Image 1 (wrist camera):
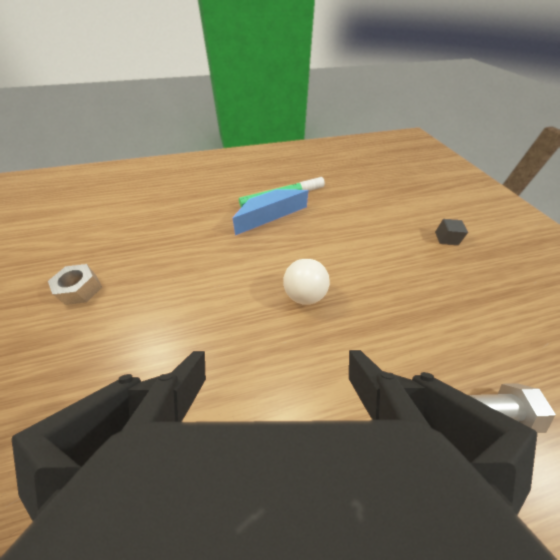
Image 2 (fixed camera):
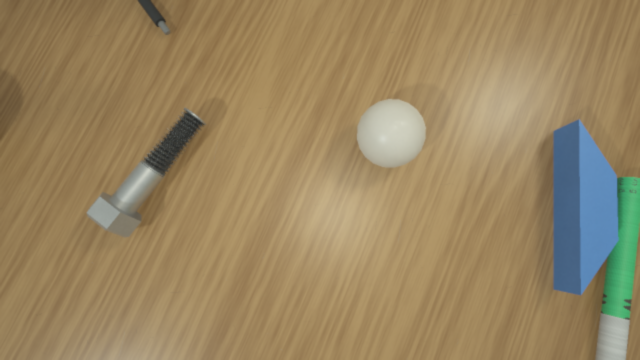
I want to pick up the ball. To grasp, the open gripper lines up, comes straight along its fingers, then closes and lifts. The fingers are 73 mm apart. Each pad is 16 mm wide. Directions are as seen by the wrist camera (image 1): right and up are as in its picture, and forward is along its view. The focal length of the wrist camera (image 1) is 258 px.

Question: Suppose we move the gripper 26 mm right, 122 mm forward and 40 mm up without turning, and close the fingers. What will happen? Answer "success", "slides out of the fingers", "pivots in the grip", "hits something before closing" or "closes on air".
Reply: slides out of the fingers

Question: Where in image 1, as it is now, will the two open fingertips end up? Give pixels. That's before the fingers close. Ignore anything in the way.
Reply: (267, 283) and (341, 283)

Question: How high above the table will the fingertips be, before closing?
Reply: 37 mm

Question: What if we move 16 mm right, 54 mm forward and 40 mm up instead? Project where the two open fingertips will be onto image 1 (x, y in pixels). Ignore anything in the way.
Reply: (248, 284) and (350, 284)

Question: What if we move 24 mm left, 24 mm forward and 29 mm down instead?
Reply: (177, 401) and (298, 400)

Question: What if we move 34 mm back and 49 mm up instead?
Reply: (179, 265) and (372, 264)

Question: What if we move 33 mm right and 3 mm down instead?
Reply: (269, 370) and (412, 369)

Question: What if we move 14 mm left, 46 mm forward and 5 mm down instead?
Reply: (204, 350) and (310, 350)

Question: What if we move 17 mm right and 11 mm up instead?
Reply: (238, 344) and (381, 343)

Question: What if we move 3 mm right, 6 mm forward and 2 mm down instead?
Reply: (213, 365) and (350, 364)

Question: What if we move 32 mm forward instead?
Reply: (220, 348) and (335, 348)
